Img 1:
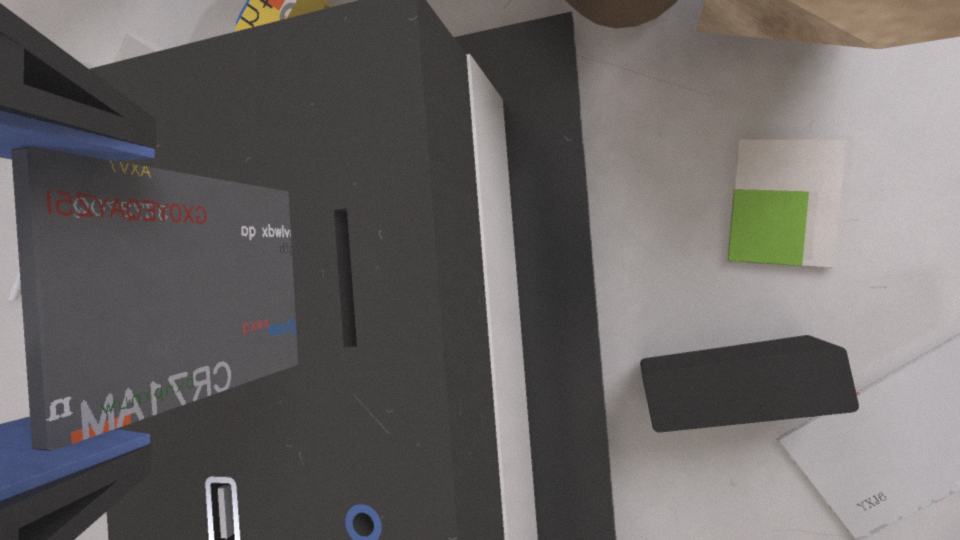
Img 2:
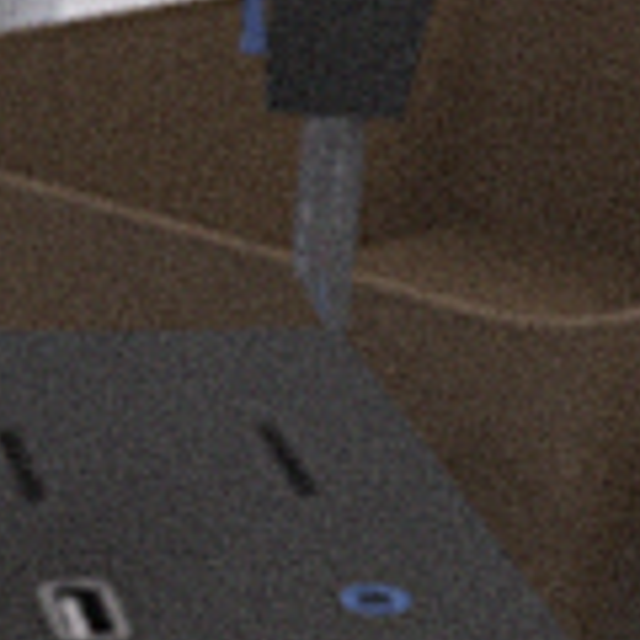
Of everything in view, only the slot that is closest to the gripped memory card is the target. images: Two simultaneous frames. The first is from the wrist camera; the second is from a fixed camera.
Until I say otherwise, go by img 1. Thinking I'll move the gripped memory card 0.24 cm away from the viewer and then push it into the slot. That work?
Not yet. Twist the gripped memory card 2 deg anticlockwise, as seen from its rear end. Then make that move, and slide it straight in.
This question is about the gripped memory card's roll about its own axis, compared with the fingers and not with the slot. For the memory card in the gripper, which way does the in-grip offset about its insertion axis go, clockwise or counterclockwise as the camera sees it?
counterclockwise
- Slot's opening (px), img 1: [345, 278]
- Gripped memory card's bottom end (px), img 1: [287, 278]
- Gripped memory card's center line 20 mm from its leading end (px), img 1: [162, 289]
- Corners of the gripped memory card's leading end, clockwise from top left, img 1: [276, 193], [289, 191], [299, 364], [286, 363]
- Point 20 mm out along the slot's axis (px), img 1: [269, 280]
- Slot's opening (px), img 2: [285, 458]
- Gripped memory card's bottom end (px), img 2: [318, 299]
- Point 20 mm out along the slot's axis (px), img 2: [297, 292]
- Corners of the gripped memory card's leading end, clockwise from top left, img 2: [291, 265], [308, 265], [347, 334], [328, 334]
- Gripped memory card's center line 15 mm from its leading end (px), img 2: [329, 174]
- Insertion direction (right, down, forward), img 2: [-0.11, 0.96, 0.24]
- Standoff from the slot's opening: 1.92 cm
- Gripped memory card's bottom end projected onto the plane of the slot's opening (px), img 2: [306, 457]
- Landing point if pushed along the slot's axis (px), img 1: [357, 276]
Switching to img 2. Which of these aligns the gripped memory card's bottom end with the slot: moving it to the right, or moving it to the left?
Left
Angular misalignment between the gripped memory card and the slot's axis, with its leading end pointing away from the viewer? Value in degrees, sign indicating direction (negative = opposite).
2
